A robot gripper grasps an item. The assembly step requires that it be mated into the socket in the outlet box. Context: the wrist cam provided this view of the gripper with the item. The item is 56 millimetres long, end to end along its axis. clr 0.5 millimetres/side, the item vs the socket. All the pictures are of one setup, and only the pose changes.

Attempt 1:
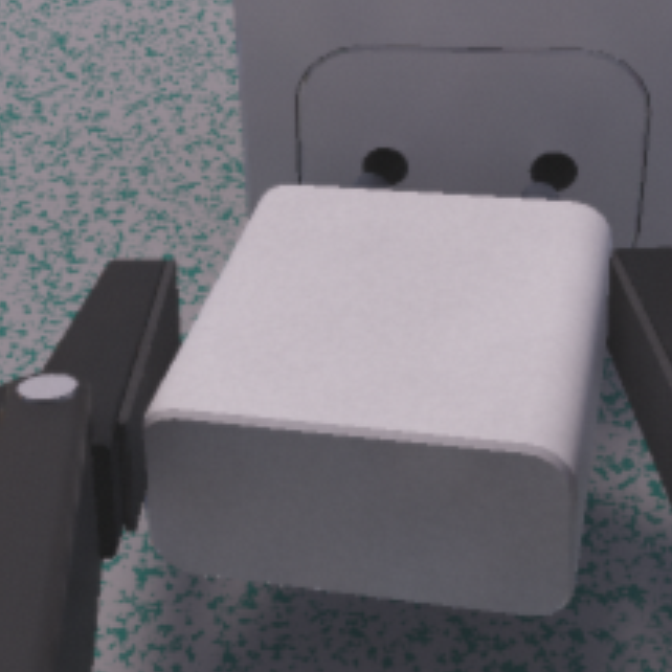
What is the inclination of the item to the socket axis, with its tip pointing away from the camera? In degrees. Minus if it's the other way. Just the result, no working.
5

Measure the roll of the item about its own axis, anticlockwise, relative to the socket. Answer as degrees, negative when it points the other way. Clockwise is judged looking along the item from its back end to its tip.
2

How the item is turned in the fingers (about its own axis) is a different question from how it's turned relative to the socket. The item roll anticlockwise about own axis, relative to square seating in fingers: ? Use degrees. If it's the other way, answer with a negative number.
1

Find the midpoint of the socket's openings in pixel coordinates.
(468, 169)

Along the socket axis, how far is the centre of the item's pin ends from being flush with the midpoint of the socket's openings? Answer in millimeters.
3.0 mm

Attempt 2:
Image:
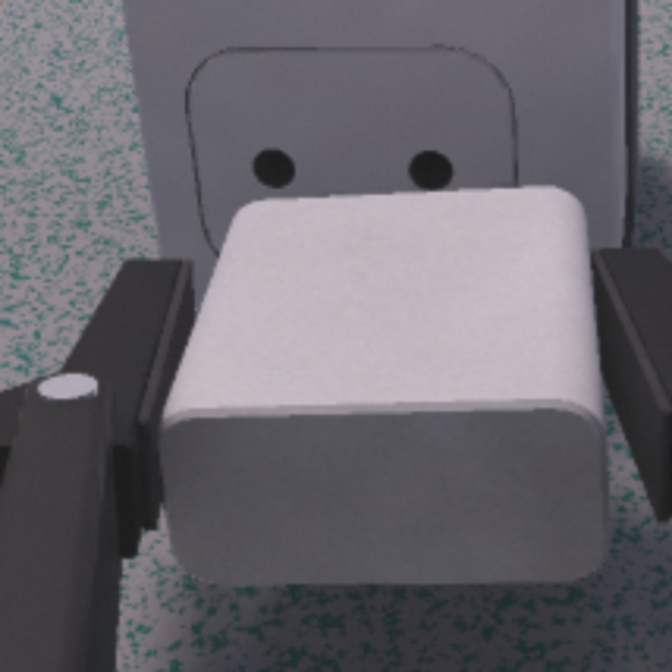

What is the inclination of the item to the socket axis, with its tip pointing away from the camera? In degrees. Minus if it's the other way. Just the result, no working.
4

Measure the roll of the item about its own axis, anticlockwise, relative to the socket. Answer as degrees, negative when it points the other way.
2

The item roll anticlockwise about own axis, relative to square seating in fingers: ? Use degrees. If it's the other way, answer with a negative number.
4

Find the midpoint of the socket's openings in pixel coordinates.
(351, 169)

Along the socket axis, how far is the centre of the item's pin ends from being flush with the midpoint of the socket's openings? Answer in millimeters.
7.7 mm

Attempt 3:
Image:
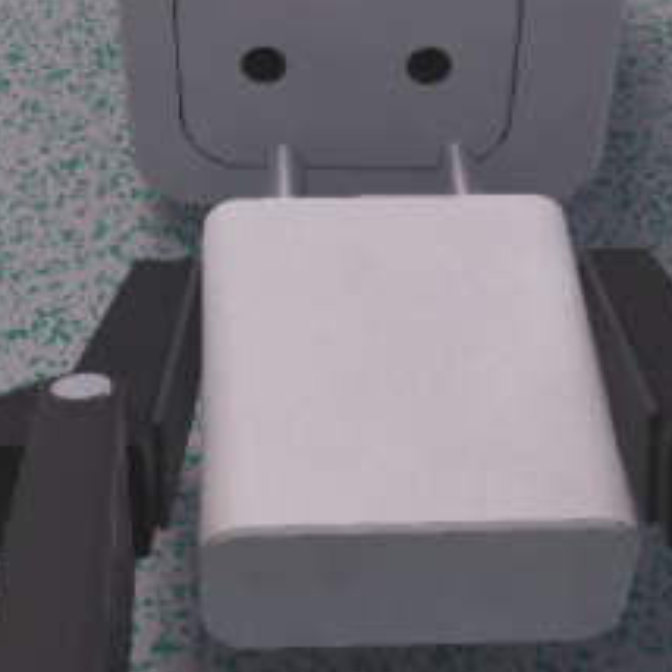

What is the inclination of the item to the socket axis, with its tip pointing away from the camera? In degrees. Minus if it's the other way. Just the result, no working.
-2

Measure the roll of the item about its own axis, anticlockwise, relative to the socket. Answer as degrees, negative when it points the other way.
-1

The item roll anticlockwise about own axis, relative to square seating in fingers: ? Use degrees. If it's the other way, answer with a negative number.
-3

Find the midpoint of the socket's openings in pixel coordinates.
(346, 65)

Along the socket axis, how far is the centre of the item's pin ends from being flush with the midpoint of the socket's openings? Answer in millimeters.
11.6 mm

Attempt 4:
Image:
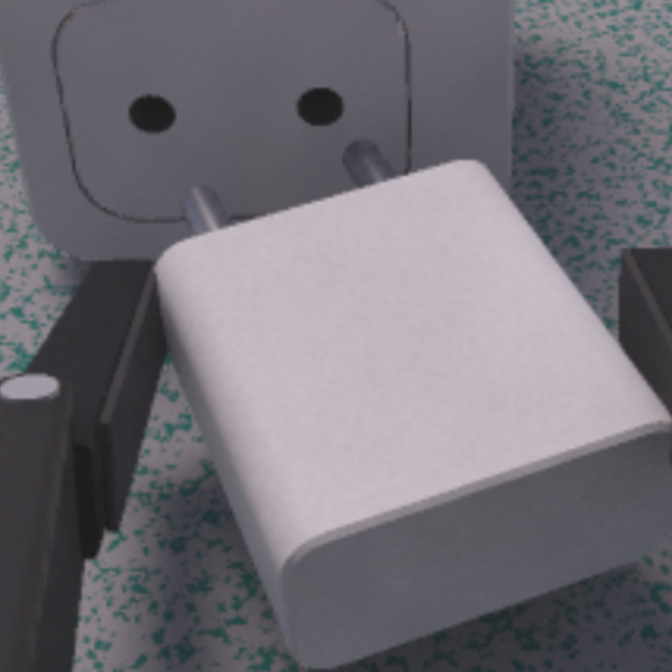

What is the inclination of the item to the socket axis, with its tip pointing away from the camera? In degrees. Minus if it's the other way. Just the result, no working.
2

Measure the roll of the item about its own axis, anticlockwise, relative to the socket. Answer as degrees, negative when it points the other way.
1

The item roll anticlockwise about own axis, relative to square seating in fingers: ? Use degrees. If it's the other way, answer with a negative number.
3

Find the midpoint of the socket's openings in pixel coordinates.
(235, 110)

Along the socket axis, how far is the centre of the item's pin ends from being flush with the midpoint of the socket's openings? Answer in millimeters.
5.9 mm

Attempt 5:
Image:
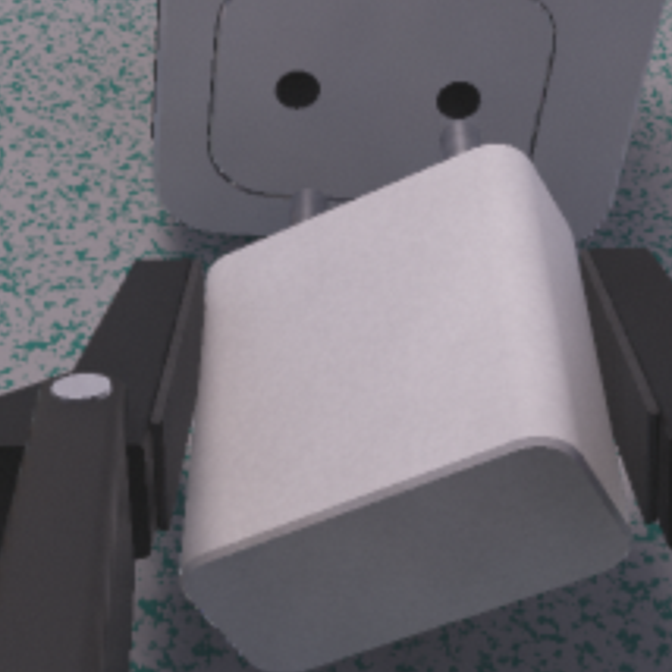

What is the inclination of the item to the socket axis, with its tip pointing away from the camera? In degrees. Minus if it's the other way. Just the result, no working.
-1

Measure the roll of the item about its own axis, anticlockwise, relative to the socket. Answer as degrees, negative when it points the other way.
35

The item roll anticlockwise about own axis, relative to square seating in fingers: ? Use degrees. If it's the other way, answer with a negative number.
27

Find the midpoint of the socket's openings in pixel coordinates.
(378, 95)

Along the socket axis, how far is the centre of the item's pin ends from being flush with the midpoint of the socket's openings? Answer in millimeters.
11.7 mm

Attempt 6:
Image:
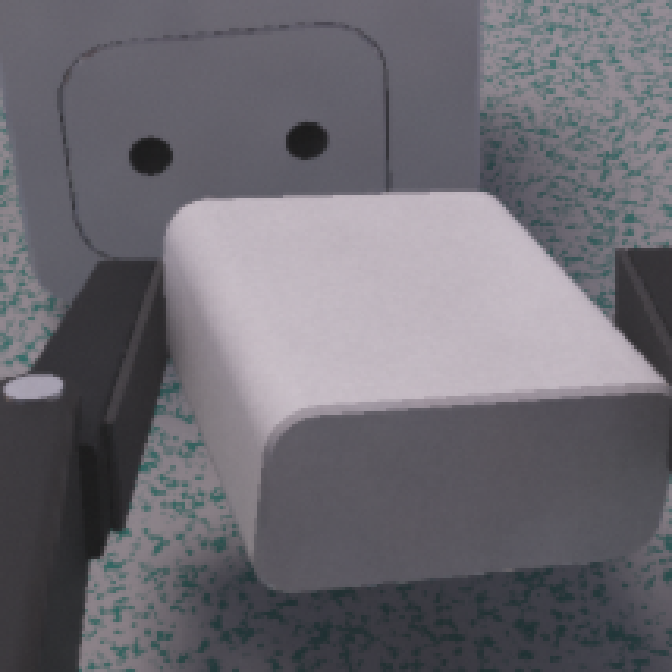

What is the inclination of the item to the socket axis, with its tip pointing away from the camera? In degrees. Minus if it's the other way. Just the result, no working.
5

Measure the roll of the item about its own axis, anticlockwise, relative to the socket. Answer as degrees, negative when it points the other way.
-9

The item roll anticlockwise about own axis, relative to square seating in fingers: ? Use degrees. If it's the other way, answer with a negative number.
-8

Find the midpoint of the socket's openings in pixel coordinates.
(229, 148)

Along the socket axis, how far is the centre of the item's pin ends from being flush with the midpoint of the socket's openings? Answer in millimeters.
15.0 mm

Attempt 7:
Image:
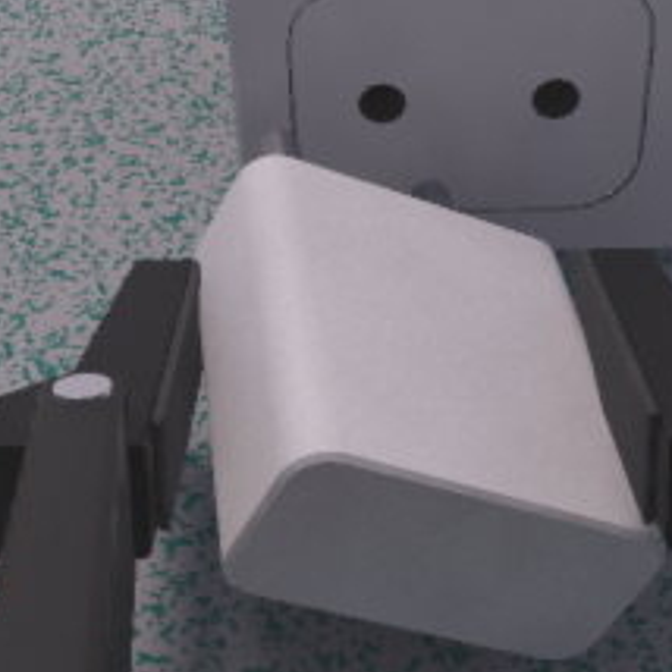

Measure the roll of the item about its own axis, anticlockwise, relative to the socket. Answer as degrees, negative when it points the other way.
-29

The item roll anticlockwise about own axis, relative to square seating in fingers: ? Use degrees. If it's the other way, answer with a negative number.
-29

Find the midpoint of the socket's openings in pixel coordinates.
(468, 101)

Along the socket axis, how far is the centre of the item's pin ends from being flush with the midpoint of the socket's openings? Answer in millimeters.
2.3 mm

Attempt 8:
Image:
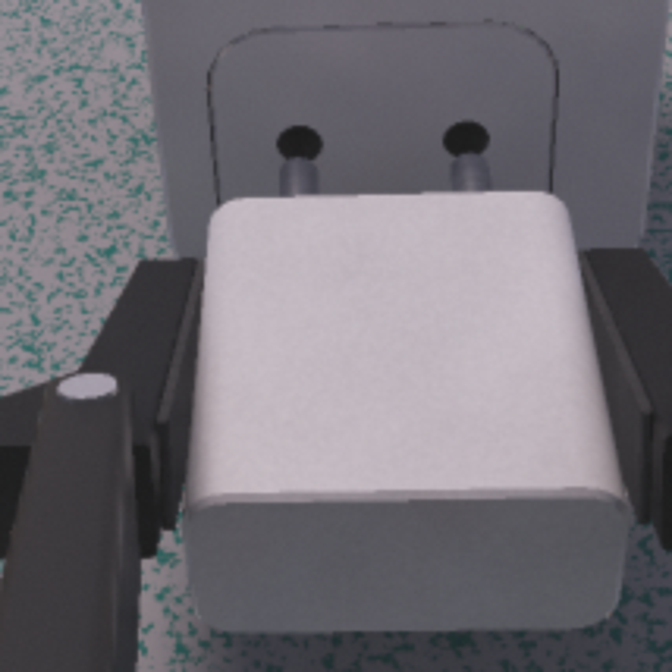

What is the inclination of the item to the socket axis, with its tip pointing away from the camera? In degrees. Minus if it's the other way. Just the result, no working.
0

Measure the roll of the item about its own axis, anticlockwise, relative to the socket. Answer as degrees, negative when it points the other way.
0

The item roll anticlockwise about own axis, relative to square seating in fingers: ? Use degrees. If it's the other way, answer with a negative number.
0

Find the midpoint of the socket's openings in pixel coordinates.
(382, 142)

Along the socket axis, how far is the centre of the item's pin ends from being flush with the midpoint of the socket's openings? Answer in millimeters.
5.0 mm
